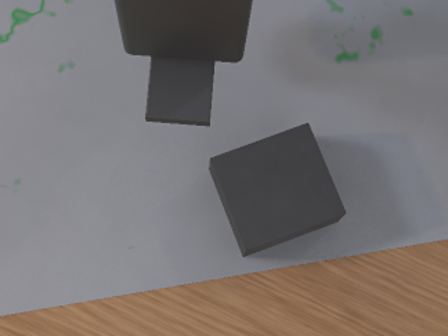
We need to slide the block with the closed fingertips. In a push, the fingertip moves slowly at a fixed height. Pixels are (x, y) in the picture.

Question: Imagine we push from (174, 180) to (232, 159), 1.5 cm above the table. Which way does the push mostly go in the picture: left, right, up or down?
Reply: right

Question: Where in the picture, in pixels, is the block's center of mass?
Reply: (275, 190)

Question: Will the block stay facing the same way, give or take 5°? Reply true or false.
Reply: false
